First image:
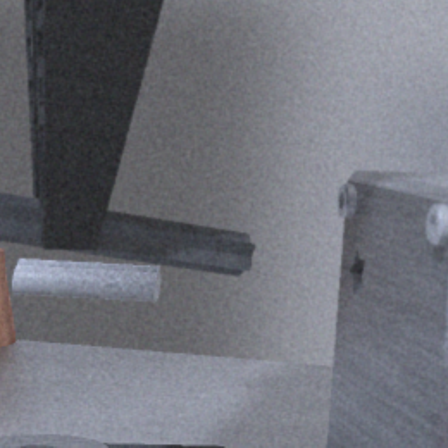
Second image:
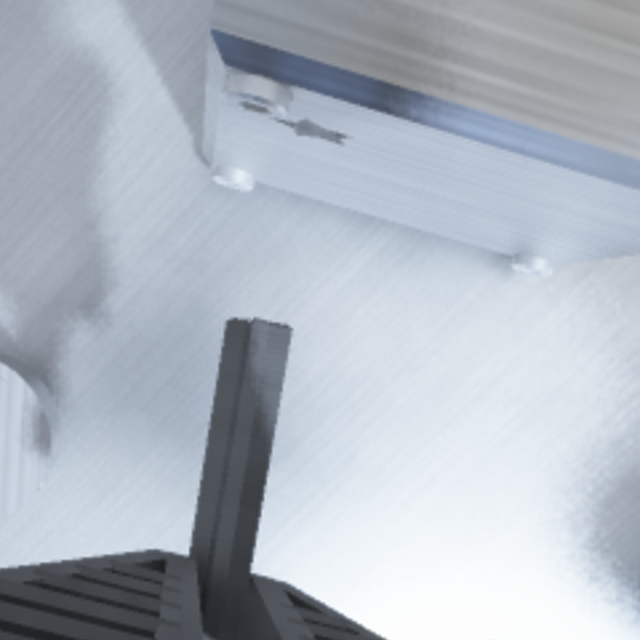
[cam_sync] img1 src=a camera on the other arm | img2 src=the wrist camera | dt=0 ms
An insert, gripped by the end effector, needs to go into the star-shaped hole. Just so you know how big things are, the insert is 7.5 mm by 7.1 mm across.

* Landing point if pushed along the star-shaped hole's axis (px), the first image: (358, 257)
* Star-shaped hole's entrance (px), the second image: (314, 131)
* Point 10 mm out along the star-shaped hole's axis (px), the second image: (288, 229)
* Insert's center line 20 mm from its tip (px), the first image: (136, 238)
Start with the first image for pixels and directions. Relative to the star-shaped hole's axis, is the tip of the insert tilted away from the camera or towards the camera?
Away
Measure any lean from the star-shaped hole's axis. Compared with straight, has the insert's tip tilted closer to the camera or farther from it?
Farther from the camera.
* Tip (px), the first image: (248, 256)
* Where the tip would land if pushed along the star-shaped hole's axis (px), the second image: (315, 125)
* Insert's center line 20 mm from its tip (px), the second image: (232, 504)
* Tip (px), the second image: (262, 322)
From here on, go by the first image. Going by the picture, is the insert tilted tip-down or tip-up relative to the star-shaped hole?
tip-down
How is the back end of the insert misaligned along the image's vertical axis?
Tilted up
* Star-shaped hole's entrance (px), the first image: (357, 273)
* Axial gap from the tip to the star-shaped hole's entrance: 0.020 m
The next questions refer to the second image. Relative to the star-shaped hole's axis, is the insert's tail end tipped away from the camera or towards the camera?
Towards
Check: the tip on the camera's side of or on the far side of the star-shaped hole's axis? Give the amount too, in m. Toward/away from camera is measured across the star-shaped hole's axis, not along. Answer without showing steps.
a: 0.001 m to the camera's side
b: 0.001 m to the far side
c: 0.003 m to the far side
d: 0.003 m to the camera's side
d
